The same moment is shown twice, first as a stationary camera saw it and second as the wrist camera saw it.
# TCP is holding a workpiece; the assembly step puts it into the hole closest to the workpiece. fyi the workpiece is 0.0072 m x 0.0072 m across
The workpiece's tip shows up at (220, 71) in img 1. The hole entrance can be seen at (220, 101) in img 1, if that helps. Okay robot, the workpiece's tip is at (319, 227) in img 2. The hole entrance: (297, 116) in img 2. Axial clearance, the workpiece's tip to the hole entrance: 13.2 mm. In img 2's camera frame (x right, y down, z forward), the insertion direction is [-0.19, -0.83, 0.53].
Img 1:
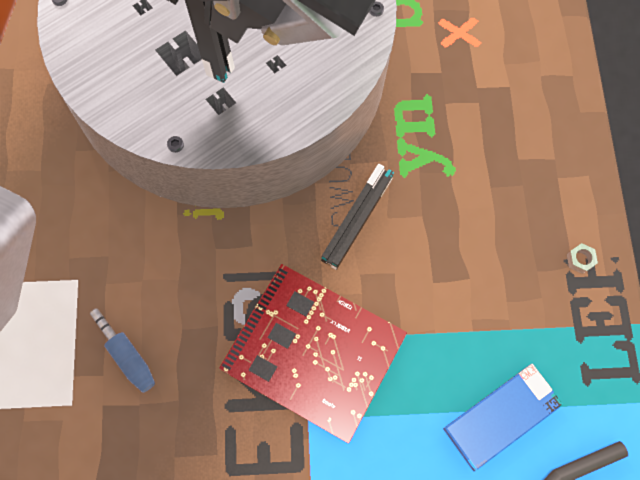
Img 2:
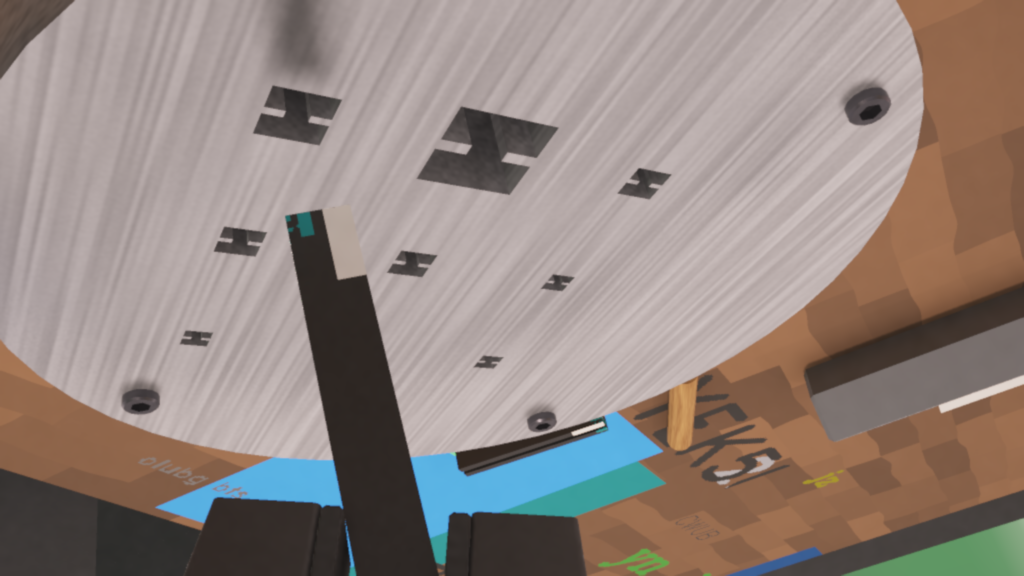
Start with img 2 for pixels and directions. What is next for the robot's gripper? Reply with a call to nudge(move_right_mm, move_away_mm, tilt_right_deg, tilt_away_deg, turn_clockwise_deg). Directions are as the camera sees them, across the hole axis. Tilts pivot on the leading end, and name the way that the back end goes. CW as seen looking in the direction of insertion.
nudge(-1.2, -4.1, -5, -2, 23)
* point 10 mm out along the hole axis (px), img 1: (218, 87)
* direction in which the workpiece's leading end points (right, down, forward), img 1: [0.03, 0.38, 0.93]
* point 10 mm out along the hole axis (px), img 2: (304, 183)
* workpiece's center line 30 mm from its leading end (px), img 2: (373, 472)
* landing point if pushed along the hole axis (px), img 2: (310, 139)
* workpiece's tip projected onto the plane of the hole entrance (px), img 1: (224, 90)
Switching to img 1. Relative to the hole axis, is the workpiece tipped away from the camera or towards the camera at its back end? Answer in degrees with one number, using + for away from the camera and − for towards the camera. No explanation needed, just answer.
5
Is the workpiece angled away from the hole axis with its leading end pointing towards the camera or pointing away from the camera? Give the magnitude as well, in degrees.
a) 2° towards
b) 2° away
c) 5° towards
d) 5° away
c
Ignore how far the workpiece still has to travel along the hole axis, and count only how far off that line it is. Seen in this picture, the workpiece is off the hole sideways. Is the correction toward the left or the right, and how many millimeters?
Toward the left, 1.9 mm
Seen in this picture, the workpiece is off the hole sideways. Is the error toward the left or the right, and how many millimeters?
Toward the right, 1.9 mm
